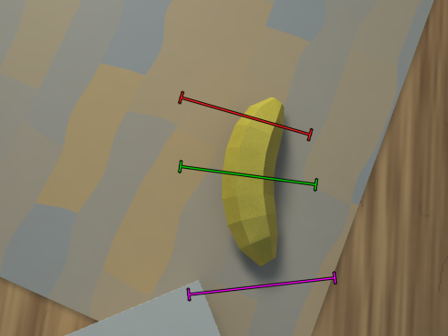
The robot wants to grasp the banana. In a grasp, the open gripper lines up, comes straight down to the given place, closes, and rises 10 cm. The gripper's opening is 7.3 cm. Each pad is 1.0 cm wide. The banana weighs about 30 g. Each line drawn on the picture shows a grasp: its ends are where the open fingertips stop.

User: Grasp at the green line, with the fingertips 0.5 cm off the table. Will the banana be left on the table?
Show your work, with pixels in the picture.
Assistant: Open fingertips: (180, 166) and (315, 184)
Way in: clear.
The fingers overlap it by 1.9 cm from their tips.
Width at the pads: 2.7 cm
Once gripped, the pads press on it head-on.
Weight: about 30 g
Center of mass: (253, 176), 0.3 cm horizontally from the middle of where it's gripped
The pads can hold that.
Answer: No.
